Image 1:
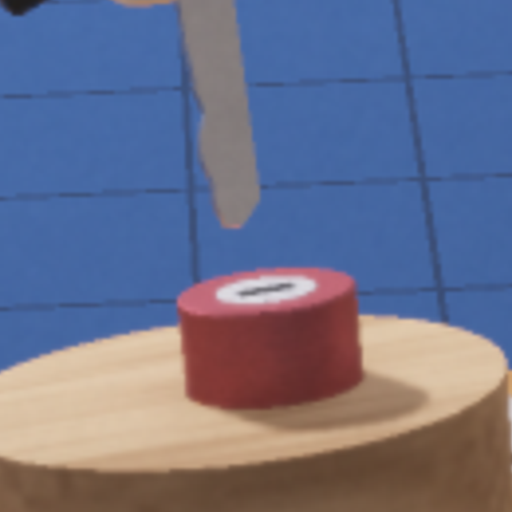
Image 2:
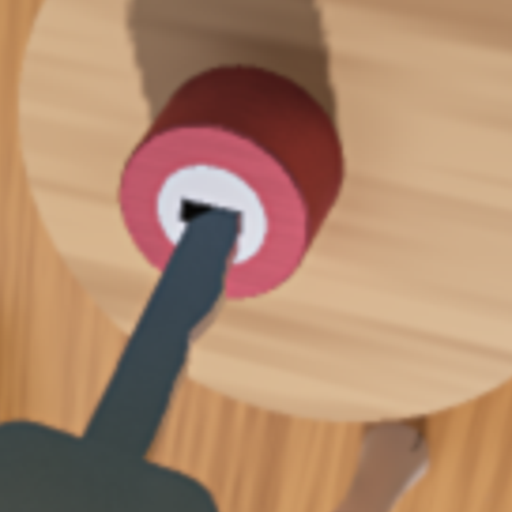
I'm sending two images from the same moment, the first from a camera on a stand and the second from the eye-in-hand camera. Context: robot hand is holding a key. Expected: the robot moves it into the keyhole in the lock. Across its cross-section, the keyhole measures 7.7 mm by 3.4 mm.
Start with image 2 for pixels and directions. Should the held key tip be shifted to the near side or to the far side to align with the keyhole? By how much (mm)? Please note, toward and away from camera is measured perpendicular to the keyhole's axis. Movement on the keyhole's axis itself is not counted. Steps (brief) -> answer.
Image 2: leading end at (229,217), keyhole at (211,216)
Image 1: leading end at (234,226), keyhole at (266,290)
Let g be the gap along the axis, d the offset away from image 2's camera, and s the offset to the right in image 2
s ≈ 1.7 mm
In image 2 it looks -0.9 mm out along the axis: 0.63 g + 0.77 d - 0.01 s = -0.9
In image 1 it looks 8.4 mm out along the axis: 0.97 g + 0.24 d + 0.04 s = 8.4
Solving: g = 11.1 mm, d = -10.2 mm
Answer: 10.2 mm to the far side
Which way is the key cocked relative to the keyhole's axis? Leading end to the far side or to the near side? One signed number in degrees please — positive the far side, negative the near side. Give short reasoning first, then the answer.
If it were straight, the key would be seen about 39° from end-on
It's seen about 60° from end-on
Its rear end leans 60 - 39 = 21° to the far side, so its leading end points to the near side
Answer: -21
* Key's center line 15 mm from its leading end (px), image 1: (219,110)
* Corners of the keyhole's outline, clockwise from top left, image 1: (234,292), (291,282), (298,288), (241,297)
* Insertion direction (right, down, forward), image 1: [0.12, 0.93, 0.34]
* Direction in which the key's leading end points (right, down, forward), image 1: [0.13, 0.99, -0.02]
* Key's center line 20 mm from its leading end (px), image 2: (152,375)
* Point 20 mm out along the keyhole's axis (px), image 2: (145,320)
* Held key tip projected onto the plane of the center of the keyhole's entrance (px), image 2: (264,160)
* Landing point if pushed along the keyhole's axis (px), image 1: (242,311)
